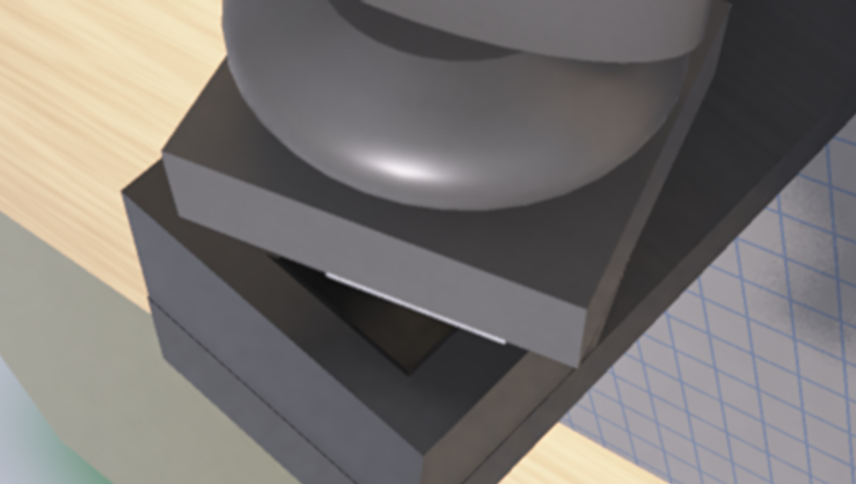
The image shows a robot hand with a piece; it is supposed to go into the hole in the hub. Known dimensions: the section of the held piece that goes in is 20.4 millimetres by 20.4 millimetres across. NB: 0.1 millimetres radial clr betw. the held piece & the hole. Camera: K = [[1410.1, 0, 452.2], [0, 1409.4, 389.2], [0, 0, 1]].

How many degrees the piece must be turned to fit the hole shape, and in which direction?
18° clockwise

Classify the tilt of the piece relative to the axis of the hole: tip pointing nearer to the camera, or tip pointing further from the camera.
Nearer

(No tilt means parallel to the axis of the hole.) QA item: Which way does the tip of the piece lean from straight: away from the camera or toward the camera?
The tip leans 4° toward the camera.

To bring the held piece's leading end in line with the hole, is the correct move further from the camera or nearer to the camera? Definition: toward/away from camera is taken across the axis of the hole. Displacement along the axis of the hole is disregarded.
Further

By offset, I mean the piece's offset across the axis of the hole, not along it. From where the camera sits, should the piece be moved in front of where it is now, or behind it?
behind

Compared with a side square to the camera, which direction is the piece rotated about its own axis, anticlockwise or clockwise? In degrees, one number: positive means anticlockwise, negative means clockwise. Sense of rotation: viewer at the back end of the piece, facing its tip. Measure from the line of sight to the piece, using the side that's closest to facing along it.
-24

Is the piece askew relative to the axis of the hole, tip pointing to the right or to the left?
Right

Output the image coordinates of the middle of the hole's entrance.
(403, 253)

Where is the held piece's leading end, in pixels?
(454, 240)

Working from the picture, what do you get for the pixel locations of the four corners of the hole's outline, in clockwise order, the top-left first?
(277, 254), (399, 147), (527, 251), (408, 366)

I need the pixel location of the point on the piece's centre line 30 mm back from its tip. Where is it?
(455, 48)

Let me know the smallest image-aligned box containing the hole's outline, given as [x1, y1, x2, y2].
[277, 147, 527, 366]

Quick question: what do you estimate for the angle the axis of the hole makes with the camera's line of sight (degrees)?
30°

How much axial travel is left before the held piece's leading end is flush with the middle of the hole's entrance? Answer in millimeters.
11.9 mm

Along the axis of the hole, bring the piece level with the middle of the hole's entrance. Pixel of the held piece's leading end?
(447, 292)

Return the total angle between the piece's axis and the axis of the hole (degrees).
6°

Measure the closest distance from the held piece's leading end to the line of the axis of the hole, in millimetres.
7.1 mm
